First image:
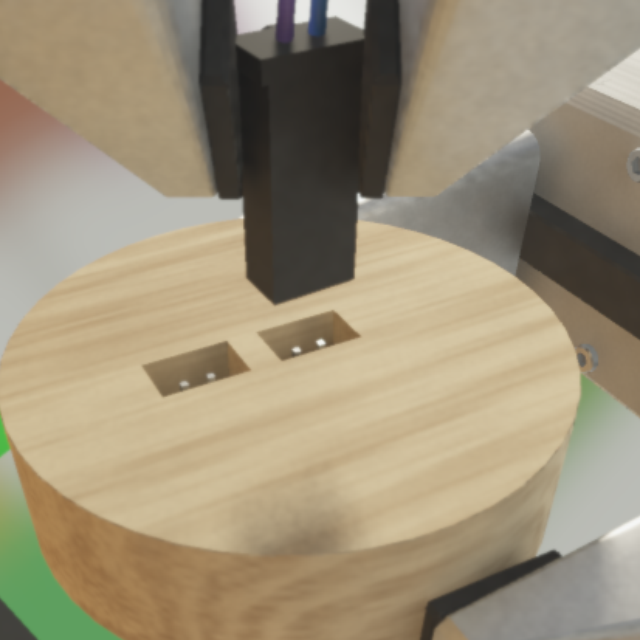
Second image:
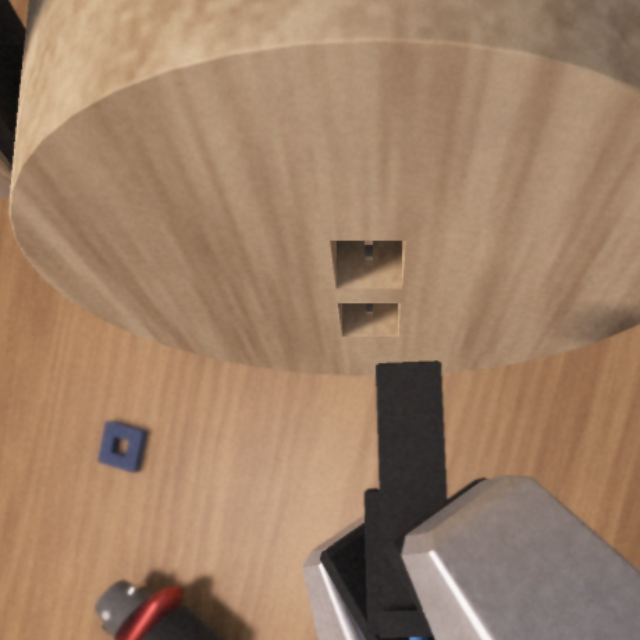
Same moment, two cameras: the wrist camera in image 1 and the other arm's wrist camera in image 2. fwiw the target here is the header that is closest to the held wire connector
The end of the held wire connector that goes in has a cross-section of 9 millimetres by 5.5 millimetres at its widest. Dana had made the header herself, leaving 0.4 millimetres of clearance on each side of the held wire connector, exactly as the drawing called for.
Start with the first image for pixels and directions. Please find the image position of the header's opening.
[308, 334]
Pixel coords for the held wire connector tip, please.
[300, 281]
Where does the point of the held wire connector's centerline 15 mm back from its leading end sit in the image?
[300, 128]
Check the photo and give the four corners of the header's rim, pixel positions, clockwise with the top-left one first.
[255, 332], [333, 309], [361, 336], [281, 361]
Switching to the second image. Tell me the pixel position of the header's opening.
[368, 266]
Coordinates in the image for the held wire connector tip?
[408, 375]
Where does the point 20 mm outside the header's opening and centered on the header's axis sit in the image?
[368, 492]
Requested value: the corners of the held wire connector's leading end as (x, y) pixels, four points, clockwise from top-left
[375, 362], [441, 359], [438, 388], [380, 390]
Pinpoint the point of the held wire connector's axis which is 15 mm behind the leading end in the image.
[415, 545]
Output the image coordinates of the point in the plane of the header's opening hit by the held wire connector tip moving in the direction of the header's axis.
[408, 280]
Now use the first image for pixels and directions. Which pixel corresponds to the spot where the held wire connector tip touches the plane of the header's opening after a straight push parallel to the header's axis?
[300, 358]
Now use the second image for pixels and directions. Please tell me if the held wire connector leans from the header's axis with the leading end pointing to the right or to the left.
left
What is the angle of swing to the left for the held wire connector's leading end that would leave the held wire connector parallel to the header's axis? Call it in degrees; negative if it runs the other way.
-2
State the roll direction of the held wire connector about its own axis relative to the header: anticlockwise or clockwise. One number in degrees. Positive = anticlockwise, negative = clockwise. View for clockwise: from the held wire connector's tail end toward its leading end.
3
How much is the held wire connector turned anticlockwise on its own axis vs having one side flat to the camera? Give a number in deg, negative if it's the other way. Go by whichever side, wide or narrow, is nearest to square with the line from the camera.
0
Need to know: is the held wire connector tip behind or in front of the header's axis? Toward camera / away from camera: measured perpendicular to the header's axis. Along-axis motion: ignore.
behind
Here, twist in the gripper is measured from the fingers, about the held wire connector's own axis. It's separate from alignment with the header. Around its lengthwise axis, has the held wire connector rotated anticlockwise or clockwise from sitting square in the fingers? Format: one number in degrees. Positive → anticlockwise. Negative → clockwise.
31
